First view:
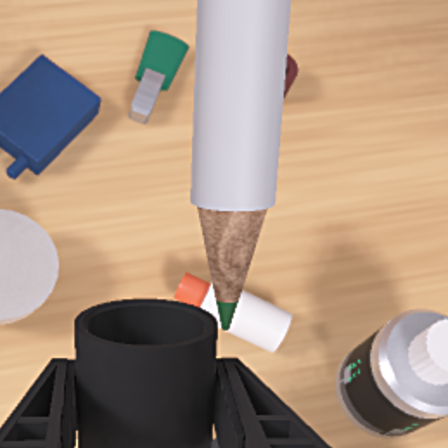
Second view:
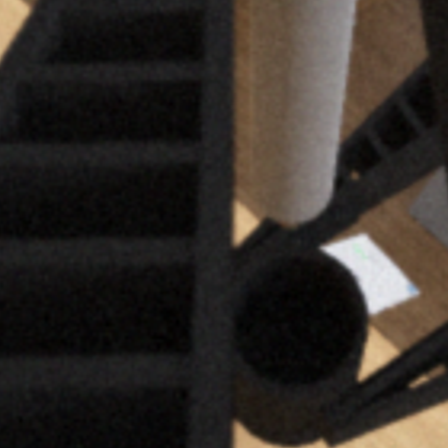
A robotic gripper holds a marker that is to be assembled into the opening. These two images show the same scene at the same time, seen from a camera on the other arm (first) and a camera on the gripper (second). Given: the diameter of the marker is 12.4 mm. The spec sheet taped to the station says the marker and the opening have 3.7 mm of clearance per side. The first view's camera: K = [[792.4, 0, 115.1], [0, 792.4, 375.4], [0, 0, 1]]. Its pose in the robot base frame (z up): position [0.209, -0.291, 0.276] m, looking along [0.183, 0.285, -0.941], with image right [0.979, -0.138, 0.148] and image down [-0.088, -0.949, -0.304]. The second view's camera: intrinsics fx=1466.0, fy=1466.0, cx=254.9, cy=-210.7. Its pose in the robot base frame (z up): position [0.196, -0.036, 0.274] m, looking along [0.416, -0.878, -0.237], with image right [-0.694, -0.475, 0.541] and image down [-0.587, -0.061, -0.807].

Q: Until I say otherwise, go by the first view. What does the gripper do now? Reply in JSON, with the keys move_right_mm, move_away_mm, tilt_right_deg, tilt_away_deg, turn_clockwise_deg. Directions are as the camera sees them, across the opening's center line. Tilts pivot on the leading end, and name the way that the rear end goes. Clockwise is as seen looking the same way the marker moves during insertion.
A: {"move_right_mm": -12.9, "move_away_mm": 5.9, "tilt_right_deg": 0, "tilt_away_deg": 0, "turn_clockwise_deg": 0}
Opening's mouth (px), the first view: [145, 321]
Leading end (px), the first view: [225, 328]
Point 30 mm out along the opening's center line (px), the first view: [148, 134]
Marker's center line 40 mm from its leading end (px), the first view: [240, 55]
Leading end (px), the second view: [288, 227]
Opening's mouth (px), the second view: [293, 318]
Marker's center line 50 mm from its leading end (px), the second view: [296, 101]
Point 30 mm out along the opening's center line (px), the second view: [298, 257]
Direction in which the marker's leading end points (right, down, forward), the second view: [0.00, 0.58, 0.81]
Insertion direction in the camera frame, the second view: [0.00, 0.58, 0.81]
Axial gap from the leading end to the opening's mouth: 1 mm
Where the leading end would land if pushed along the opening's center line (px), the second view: [288, 230]
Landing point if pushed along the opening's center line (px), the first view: [225, 336]
